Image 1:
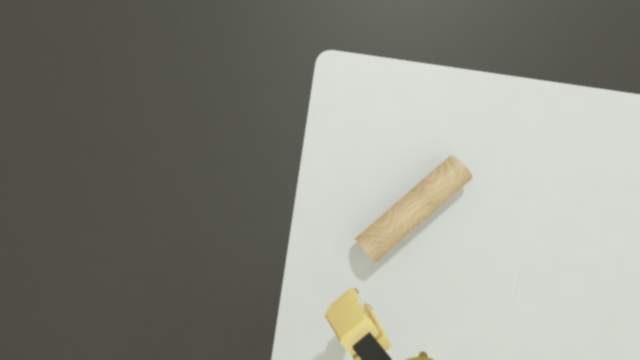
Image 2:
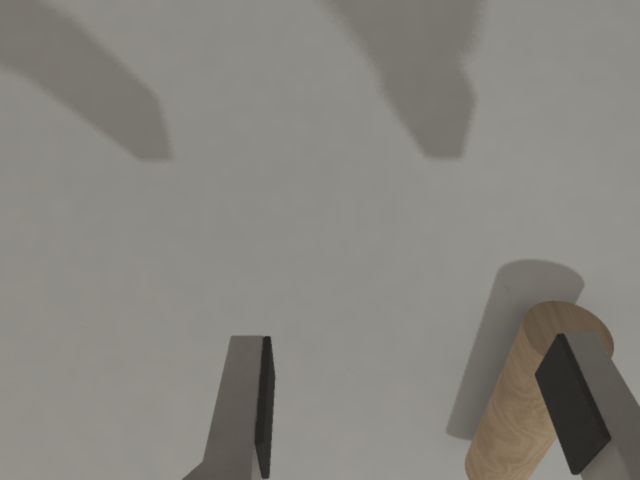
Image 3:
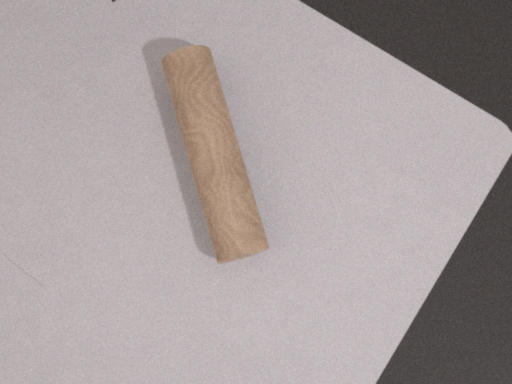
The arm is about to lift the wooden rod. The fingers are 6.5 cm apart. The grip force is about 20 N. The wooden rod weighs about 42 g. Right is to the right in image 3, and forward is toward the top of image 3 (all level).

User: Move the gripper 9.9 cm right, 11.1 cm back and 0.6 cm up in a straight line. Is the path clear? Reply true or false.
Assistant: true
